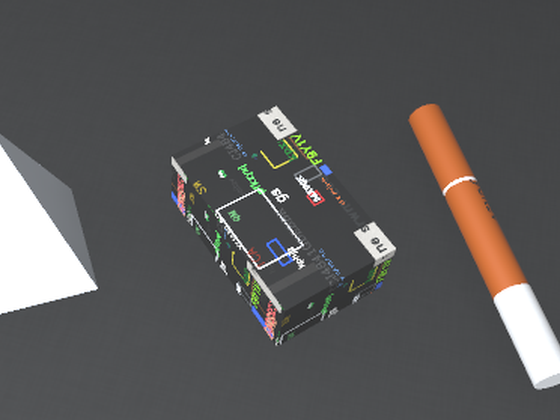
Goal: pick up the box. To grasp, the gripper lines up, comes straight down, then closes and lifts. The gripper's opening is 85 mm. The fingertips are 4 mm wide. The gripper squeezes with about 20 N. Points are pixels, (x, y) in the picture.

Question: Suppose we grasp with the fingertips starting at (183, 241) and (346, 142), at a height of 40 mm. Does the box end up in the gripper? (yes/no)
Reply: no
